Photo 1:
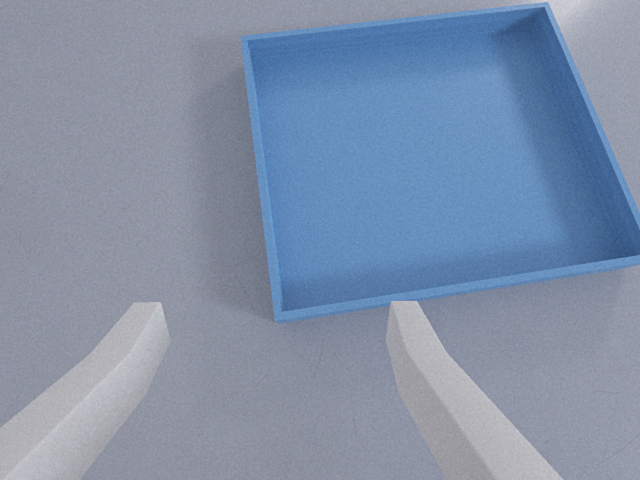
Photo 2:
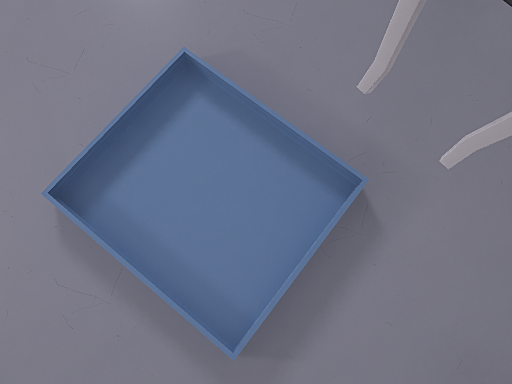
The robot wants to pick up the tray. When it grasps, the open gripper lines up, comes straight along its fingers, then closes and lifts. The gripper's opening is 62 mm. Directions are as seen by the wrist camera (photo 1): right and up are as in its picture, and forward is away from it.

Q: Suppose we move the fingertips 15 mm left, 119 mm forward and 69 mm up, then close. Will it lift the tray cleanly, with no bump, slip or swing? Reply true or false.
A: true

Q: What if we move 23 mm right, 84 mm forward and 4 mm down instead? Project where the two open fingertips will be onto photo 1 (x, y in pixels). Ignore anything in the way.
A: (282, 292) and (402, 292)

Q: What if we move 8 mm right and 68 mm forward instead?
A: (246, 289) and (378, 288)

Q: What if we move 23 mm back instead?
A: (121, 347) and (407, 345)

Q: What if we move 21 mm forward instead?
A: (192, 308) and (376, 307)
